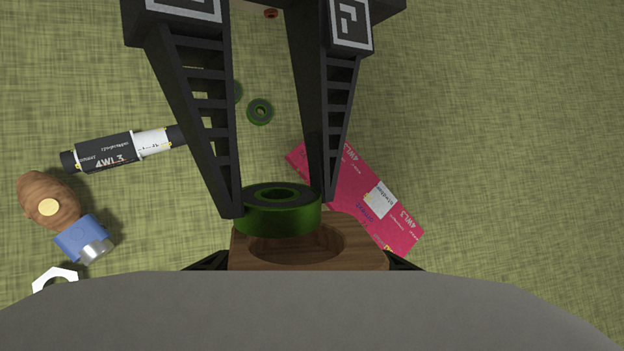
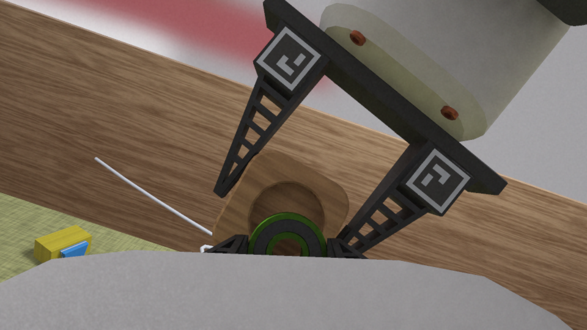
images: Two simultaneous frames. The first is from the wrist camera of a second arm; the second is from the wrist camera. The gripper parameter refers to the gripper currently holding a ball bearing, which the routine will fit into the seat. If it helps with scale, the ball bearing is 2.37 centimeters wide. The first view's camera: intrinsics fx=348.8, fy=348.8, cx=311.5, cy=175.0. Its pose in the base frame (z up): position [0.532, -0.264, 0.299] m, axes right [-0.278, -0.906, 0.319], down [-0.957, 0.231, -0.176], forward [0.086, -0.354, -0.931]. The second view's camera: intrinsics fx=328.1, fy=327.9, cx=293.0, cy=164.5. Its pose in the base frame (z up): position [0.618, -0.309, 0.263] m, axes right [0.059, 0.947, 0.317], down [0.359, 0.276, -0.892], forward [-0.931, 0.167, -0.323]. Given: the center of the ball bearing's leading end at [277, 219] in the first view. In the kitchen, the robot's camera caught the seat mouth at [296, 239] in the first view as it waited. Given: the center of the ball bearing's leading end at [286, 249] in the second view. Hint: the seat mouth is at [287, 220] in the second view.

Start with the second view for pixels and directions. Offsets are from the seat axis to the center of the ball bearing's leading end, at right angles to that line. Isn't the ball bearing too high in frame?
No
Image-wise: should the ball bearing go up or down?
Up
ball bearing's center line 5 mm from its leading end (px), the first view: [277, 202]
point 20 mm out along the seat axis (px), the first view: [296, 162]
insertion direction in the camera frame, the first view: [-0.02, 0.96, 0.27]
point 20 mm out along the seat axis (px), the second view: [290, 226]
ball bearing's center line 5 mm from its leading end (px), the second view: [287, 252]
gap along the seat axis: 2.4 mm
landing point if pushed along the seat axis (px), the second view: [286, 248]
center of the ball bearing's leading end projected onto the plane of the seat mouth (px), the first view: [277, 227]
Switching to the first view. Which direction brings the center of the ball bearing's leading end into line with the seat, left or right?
right
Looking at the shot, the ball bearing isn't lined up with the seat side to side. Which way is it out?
Left
